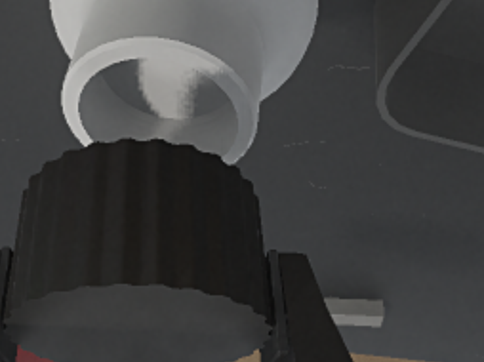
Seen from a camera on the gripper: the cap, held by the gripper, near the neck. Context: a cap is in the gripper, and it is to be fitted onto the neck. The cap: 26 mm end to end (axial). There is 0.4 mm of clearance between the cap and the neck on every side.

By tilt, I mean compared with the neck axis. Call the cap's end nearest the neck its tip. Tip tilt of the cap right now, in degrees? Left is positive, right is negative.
+8.8°
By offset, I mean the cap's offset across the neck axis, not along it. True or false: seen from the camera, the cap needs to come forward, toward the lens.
True
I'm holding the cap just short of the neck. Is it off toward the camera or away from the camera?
It's off away from the camera.
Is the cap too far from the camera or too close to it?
Too far from the camera, by 2.0 mm.
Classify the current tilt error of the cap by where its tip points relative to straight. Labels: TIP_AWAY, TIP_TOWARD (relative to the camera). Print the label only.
TIP_AWAY
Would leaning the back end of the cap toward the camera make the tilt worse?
Yes
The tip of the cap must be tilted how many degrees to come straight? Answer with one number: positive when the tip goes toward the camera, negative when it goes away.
+2.8°
